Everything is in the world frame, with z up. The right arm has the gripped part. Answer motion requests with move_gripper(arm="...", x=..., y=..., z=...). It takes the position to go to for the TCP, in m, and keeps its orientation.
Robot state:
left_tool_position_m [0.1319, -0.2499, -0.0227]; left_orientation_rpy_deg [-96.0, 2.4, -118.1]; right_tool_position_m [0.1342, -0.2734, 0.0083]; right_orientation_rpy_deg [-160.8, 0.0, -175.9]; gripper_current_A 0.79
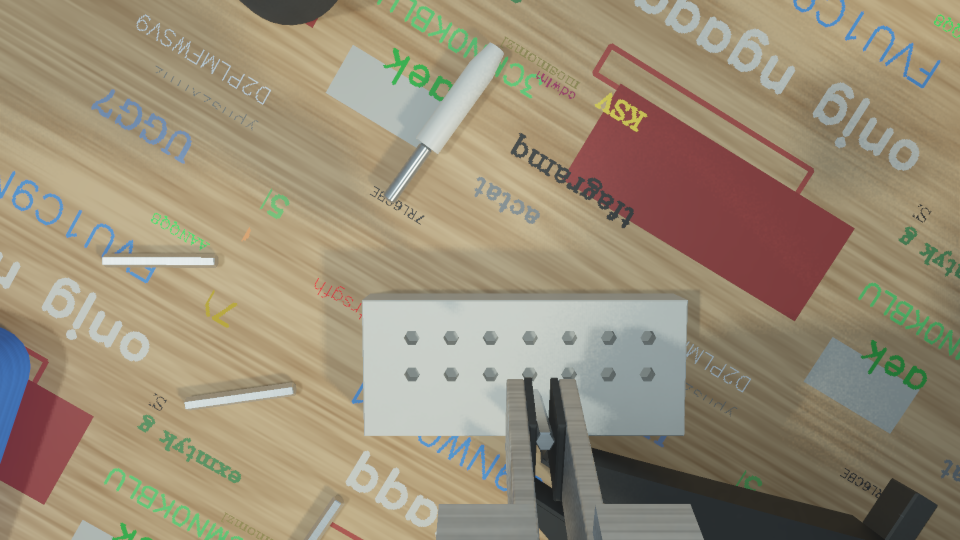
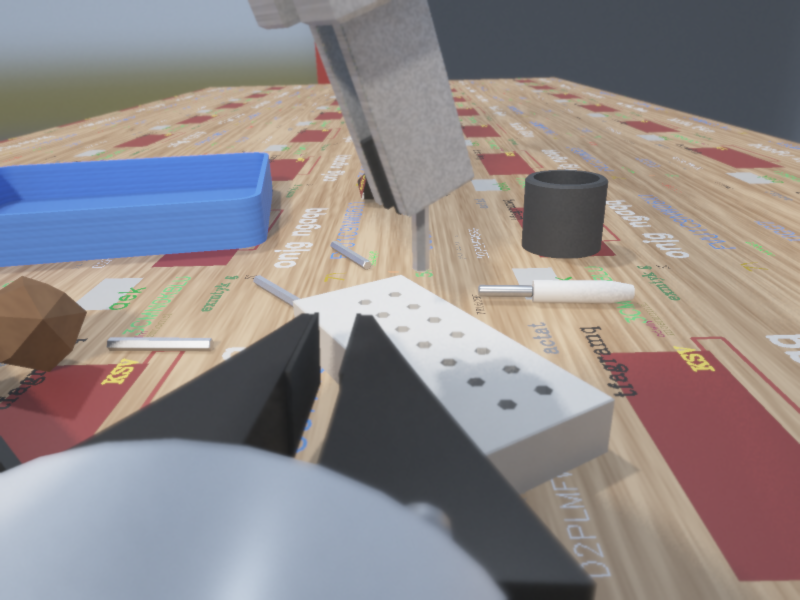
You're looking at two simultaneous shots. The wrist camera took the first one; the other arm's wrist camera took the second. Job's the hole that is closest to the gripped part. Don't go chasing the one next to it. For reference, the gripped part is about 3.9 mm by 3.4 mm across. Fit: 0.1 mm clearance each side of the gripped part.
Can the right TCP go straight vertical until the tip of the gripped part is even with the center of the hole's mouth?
move_gripper(arm="right", x=0.1342, y=-0.2734, z=-0.0111)
